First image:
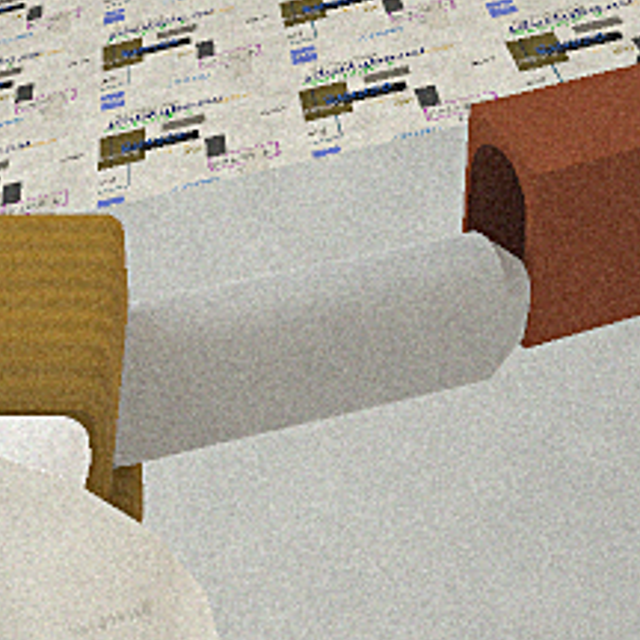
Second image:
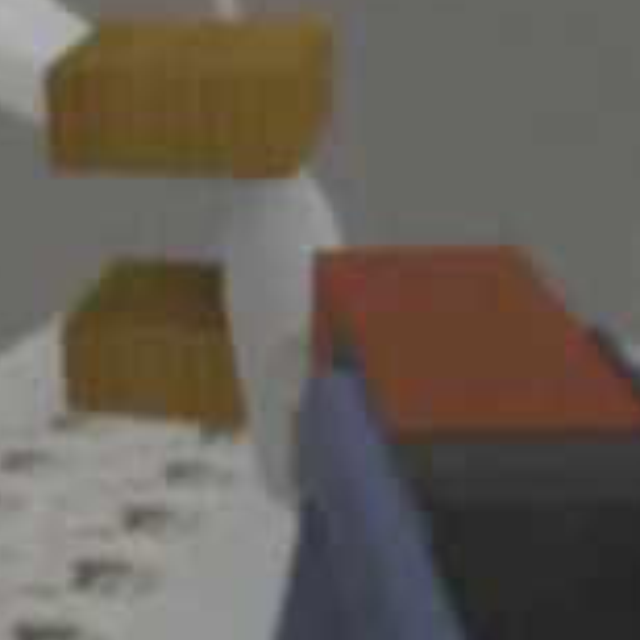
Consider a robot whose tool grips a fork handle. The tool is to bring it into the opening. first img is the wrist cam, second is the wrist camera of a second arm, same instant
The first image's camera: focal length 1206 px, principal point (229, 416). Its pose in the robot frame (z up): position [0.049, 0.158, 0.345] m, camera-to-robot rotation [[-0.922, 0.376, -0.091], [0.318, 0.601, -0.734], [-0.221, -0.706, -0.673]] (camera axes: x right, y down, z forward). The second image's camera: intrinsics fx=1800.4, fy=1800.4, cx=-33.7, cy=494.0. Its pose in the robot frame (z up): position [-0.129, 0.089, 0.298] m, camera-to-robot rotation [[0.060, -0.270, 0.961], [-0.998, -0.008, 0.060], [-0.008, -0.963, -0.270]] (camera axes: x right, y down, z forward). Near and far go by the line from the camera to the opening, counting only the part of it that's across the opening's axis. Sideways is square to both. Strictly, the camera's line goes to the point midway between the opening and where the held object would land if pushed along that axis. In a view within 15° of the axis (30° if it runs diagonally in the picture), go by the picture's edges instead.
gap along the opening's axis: 0 mm
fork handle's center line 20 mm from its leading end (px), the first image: (331, 340)
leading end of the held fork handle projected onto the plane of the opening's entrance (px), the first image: (517, 299)
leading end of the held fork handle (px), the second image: (328, 446)
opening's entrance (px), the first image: (494, 229)
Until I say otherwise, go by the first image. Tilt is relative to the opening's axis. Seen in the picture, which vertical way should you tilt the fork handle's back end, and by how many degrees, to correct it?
Down, 3.0°
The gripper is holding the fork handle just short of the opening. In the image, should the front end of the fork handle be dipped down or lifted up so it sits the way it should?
up
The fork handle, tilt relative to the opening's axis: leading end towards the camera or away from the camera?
away
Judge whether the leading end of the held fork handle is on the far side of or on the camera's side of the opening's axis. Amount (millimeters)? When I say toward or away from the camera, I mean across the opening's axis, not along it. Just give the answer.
1 mm to the camera's side
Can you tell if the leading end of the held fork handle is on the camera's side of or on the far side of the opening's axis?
camera's side
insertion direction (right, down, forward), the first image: [0.94, -0.27, 0.19]
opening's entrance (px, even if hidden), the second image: (405, 383)
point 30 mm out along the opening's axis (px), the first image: (219, 303)
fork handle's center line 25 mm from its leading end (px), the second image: (294, 322)
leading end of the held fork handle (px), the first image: (512, 300)
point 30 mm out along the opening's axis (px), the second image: (351, 267)
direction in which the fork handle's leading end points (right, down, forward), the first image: [0.95, -0.22, 0.23]
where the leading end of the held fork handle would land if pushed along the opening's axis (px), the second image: (329, 448)
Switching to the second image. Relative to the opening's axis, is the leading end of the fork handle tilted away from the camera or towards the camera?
away
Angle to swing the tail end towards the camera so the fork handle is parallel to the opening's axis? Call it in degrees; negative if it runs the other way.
-3.6
